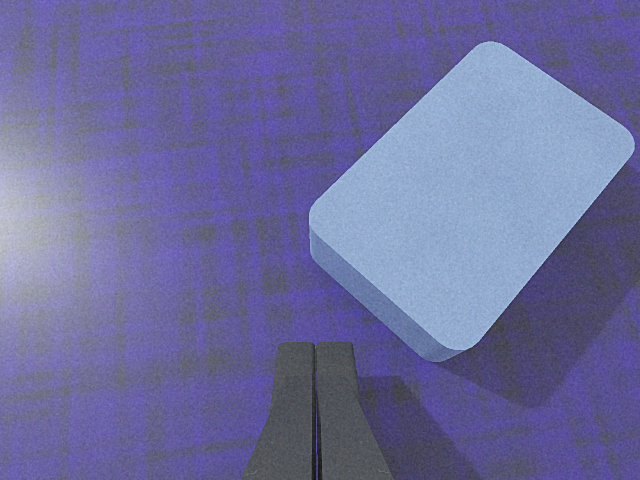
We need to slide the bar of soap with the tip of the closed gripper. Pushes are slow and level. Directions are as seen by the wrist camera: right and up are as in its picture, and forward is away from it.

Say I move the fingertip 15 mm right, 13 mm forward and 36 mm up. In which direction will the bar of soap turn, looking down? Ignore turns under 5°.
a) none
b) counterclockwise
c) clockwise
c
